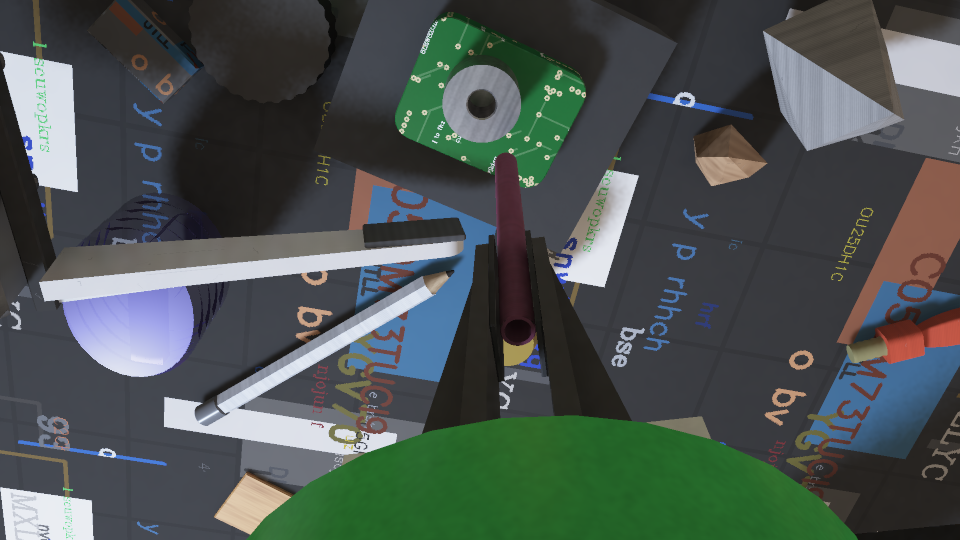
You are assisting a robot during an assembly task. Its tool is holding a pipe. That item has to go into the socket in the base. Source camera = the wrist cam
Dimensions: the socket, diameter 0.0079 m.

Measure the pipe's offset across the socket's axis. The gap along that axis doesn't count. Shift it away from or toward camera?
Toward
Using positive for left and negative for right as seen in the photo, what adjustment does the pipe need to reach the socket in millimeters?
+6.1 mm
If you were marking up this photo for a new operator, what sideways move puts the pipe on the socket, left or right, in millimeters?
Left, 6.1 mm
